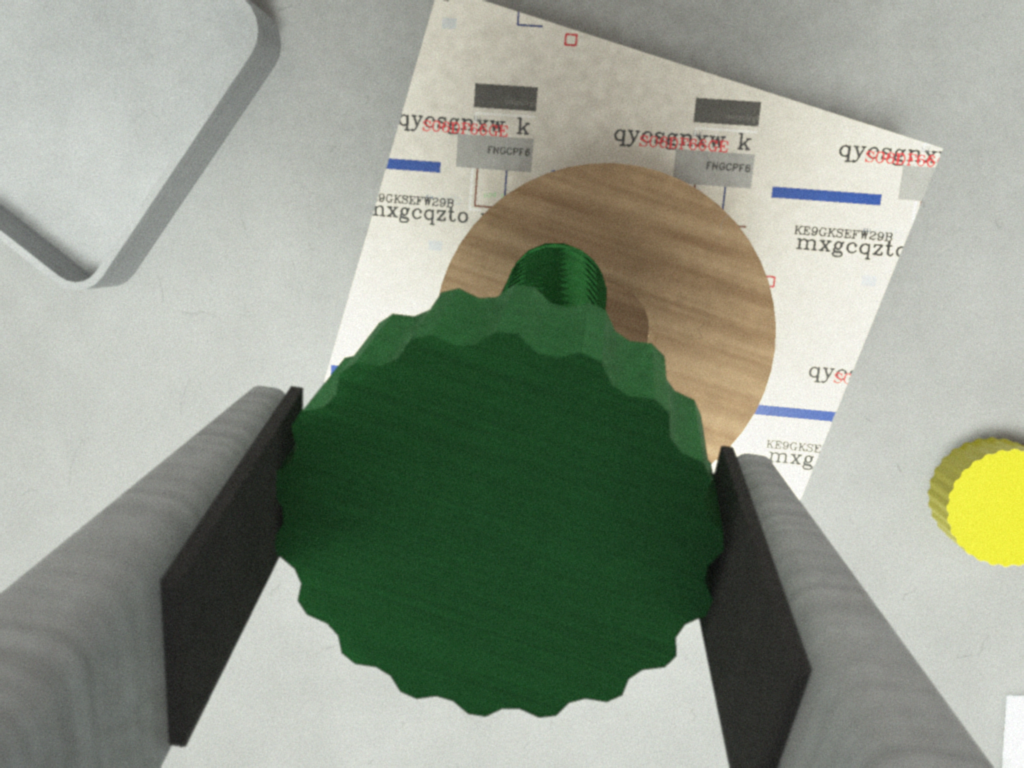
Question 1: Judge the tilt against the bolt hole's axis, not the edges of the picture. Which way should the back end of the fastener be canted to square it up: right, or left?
It should be canted right.
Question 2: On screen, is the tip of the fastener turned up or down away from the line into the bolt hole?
up
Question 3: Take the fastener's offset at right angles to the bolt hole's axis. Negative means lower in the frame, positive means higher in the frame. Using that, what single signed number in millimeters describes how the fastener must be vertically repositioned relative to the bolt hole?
-9.8 mm
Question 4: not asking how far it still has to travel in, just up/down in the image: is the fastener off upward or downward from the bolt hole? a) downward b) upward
b
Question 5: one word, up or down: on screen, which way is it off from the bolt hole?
up
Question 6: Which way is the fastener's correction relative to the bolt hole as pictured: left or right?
Right
